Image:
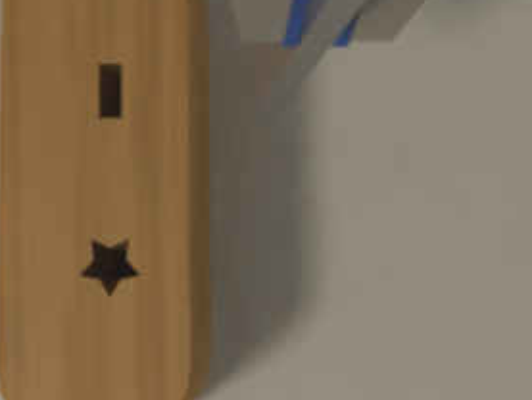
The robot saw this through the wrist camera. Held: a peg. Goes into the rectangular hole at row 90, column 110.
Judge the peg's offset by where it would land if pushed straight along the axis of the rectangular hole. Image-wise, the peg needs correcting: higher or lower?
Higher
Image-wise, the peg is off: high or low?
Low
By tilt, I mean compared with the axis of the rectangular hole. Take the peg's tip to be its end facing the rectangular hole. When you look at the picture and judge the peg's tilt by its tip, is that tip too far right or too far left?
The tip is too far left.
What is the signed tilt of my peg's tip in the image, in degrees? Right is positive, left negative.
-7°
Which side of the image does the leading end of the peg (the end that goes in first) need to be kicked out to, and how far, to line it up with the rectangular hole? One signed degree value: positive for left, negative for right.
-7°
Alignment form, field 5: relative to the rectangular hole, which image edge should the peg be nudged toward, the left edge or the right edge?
Left edge
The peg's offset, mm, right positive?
22.4 mm
